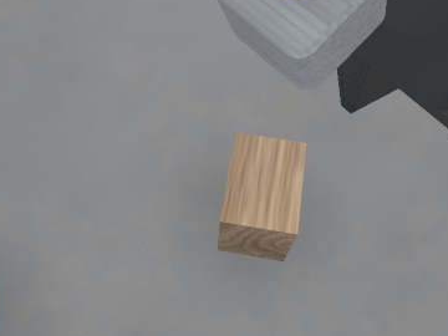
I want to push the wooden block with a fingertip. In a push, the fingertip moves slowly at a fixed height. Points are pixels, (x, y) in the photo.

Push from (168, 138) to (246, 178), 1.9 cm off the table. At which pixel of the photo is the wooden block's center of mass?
(260, 198)

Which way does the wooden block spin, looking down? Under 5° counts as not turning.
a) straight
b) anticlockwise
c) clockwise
c
